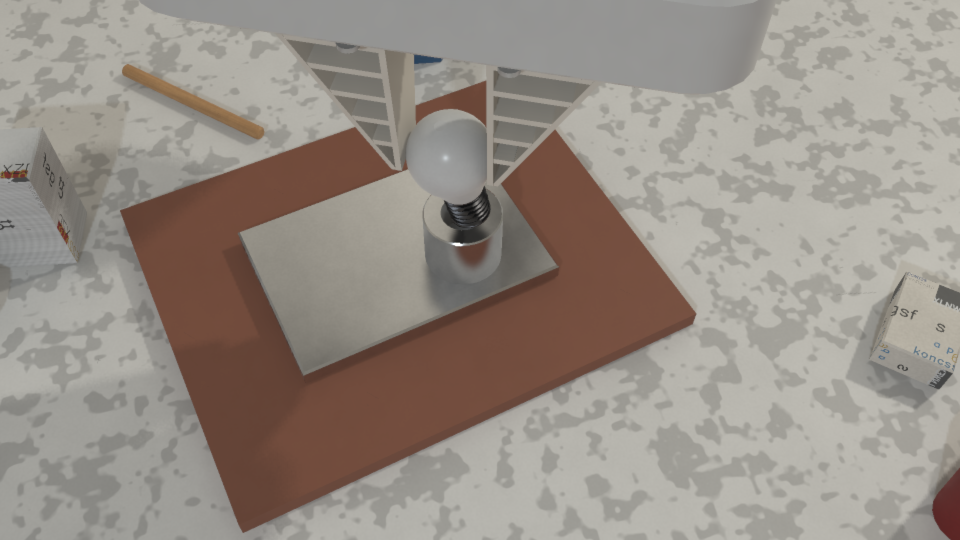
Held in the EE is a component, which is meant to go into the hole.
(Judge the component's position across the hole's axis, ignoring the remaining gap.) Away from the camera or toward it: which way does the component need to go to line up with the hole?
away

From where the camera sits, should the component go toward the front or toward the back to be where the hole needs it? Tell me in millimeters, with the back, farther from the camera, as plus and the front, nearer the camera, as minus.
+5 mm

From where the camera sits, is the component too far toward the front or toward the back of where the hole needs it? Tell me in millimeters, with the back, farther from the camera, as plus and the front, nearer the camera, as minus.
-5 mm

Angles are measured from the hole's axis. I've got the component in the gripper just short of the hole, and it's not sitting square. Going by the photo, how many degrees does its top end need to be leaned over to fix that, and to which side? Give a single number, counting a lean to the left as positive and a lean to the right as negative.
-12°

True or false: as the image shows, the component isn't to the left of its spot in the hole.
True

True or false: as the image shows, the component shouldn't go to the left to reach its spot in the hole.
False

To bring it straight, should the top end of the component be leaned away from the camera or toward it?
Lean it 4 degrees away from the camera.

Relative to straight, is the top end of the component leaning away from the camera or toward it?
It leans 4 degrees toward the camera.
